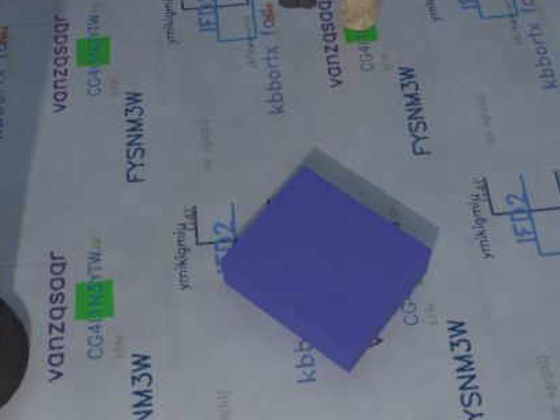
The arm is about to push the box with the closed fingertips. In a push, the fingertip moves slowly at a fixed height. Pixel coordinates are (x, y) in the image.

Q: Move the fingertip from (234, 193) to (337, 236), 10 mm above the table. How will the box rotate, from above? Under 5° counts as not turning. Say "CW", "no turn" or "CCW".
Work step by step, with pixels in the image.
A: In the image, it goes mostly right.
The center of mass is at (326, 267). Projected to the push's height, it's at (325, 272).
The push's line passes above the center of mass.
Pushing right, above the center of mass, turns it clockwise.
Answer: CW
